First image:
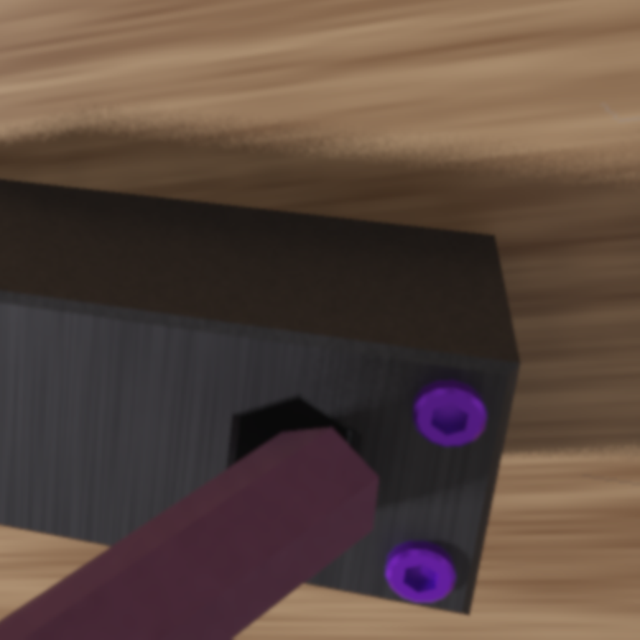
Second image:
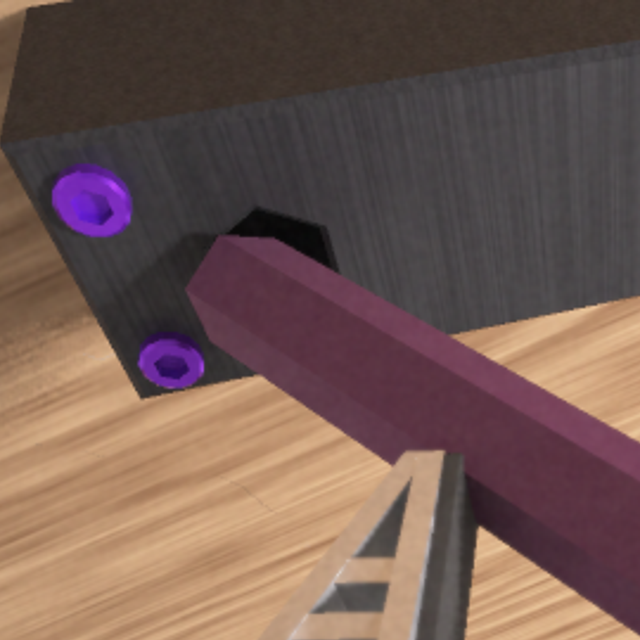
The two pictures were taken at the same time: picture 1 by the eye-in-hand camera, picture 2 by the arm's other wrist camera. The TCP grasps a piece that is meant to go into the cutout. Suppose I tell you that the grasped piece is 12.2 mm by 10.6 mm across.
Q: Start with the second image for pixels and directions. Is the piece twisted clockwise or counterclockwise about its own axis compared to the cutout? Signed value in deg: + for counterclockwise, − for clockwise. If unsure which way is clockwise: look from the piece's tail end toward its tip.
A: 2
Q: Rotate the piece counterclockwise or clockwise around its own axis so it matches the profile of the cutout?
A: clockwise
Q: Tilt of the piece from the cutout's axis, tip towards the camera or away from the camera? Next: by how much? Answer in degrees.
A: 10 degrees away
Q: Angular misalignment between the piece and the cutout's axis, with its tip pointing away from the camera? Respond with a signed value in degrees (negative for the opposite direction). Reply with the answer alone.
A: 10
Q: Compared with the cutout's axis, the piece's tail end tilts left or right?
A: right
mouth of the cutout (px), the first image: [292, 455]
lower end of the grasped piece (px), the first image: [328, 478]
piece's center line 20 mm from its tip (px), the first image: [201, 570]
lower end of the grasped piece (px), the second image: [240, 288]
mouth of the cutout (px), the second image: [275, 268]
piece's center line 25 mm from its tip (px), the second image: [400, 387]
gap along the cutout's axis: 3 mm
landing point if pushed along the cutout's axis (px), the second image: [239, 273]
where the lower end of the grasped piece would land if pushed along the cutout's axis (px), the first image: [329, 463]
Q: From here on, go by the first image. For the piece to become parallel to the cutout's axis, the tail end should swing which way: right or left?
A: right
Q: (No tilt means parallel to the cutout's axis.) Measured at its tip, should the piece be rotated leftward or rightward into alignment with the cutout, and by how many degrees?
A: Leftward, 31°
